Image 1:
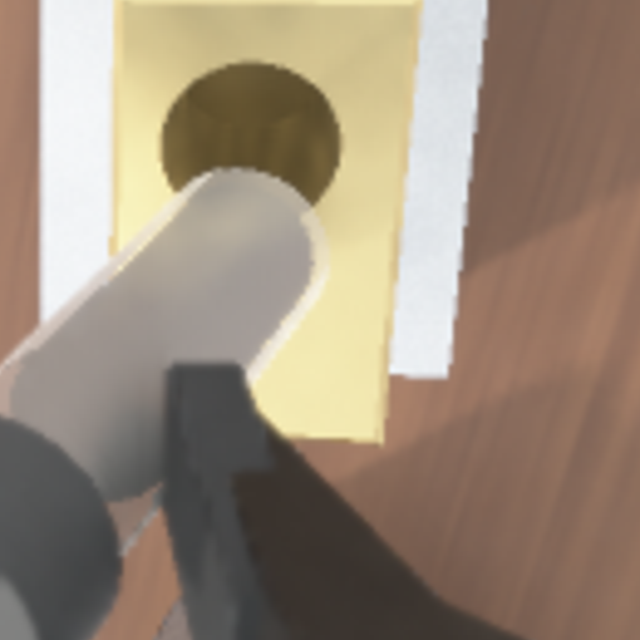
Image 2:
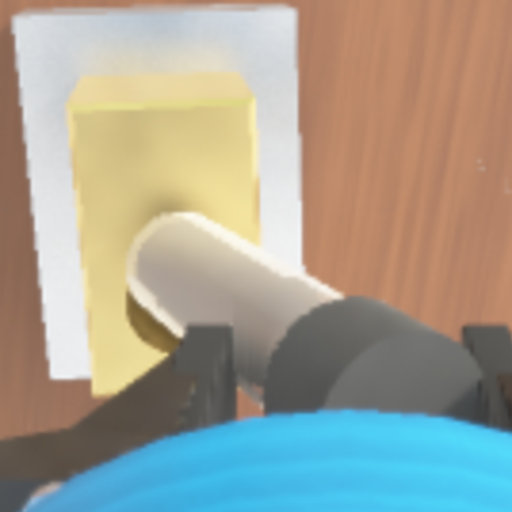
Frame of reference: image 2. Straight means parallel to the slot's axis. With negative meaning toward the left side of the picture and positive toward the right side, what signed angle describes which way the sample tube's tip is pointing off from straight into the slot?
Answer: -18.1°

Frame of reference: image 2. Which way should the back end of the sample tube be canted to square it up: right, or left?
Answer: It should be canted left.

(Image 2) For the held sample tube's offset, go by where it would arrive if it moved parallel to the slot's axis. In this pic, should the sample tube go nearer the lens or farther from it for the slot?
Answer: Farther
